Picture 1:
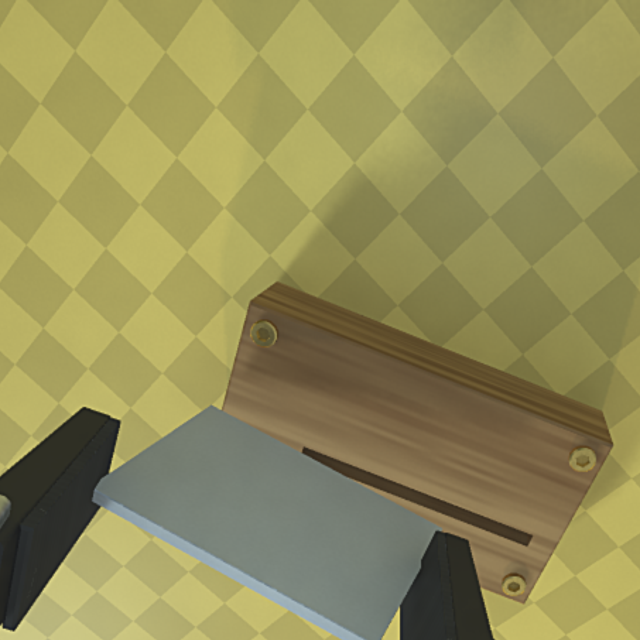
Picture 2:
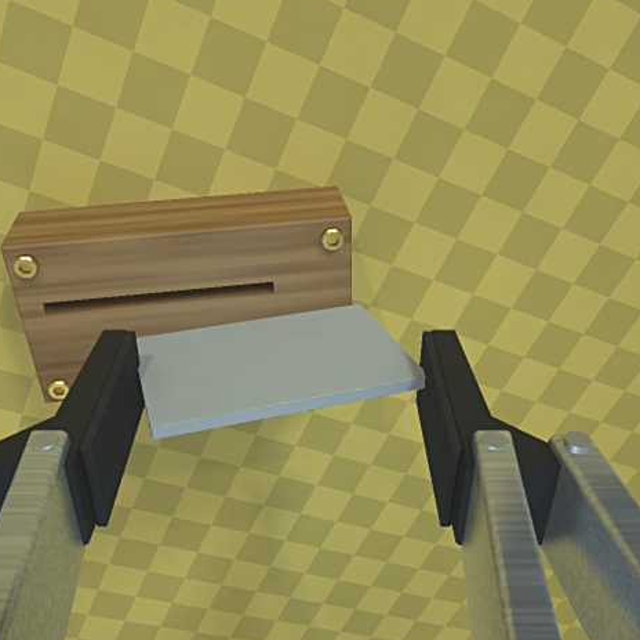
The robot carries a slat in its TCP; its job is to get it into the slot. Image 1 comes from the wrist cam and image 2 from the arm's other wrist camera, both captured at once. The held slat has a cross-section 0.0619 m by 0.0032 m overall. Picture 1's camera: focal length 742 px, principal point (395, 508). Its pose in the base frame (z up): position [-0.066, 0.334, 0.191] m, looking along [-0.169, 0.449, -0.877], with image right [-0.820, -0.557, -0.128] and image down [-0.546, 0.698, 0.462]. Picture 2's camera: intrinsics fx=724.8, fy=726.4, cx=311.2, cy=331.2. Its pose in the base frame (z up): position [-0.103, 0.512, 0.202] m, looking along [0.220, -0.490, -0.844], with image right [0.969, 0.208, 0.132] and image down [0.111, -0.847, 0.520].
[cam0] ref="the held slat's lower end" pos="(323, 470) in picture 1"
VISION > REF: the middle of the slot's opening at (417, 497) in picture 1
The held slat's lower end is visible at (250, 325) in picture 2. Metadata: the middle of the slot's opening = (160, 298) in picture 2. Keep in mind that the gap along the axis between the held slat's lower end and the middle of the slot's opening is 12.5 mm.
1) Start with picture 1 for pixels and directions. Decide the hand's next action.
Swing the slat's tail end 10° to the right and 6° toward the viewer, pivoting on its leading end. Twist it 2° anticlockwise, as seen from its tail end. Shift the slat 23.6 mm to the right and 4.8 mm away from the viewer. Then push it straight in.

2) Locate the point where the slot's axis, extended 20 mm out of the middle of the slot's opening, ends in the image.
(408, 536)

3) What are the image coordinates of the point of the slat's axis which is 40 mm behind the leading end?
(238, 560)

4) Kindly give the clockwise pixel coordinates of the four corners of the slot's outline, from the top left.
(303, 446), (533, 535), (527, 546), (299, 458)

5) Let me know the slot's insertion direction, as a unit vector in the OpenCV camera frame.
[0.13, -0.46, 0.88]

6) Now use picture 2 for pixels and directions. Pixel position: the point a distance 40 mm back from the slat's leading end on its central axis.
(293, 398)

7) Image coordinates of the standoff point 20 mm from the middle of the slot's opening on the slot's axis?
(157, 336)

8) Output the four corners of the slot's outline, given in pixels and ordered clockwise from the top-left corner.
(42, 303), (273, 281), (274, 293), (45, 314)

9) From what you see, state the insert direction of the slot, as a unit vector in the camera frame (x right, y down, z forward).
[-0.13, -0.52, 0.84]

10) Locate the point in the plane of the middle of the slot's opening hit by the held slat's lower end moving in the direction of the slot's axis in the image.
(248, 302)

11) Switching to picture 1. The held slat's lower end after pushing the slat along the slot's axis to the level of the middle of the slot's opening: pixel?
(334, 449)

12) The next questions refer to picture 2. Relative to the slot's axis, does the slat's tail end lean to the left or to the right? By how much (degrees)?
right, 10°

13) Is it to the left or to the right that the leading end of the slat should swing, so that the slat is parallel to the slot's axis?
right
